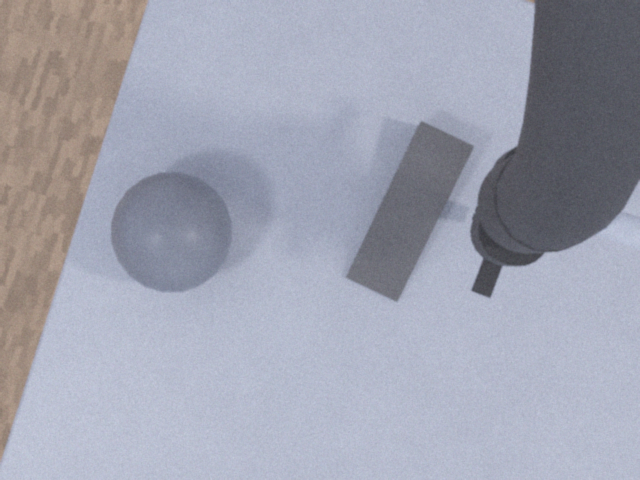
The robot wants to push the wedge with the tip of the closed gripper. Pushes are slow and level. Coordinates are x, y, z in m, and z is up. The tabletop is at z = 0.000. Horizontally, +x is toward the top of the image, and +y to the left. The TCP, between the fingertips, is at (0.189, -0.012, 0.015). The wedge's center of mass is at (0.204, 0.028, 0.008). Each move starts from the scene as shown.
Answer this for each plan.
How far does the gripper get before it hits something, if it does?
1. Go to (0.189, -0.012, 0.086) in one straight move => All the way
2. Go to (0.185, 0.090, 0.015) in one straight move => About 0.021 m
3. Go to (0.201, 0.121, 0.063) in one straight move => All the way
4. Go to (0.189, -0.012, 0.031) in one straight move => All the way
